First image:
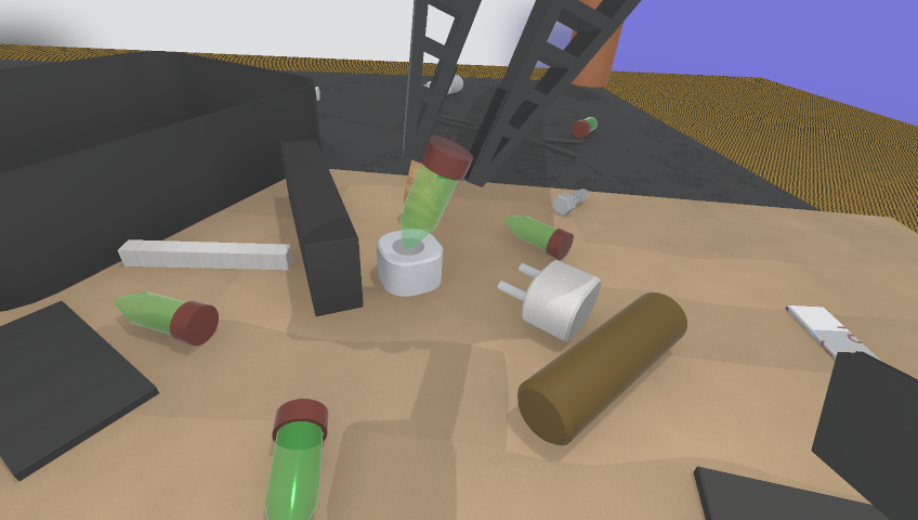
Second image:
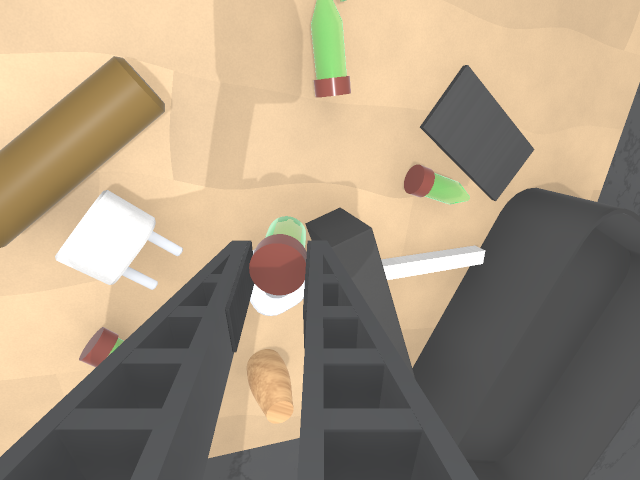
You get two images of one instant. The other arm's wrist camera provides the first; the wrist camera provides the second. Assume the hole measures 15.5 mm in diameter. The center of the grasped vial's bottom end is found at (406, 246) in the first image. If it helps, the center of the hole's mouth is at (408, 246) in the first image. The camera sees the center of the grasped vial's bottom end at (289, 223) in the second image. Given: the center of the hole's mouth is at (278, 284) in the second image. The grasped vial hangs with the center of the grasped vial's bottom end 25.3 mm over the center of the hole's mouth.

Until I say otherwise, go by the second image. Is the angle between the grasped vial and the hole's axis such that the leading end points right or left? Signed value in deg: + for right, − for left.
20

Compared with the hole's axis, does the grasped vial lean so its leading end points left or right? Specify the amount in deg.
20 degrees right
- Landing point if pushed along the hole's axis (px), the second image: (274, 206)
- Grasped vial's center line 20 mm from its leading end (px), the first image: (426, 201)
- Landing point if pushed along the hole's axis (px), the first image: (406, 298)
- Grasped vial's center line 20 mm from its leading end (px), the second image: (285, 242)
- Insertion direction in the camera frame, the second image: [-0.35, -0.34, 0.88]
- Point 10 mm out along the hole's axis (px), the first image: (408, 228)

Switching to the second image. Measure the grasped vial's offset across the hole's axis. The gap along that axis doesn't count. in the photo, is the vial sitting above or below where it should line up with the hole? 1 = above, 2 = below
1

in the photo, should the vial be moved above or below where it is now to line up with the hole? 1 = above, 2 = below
2
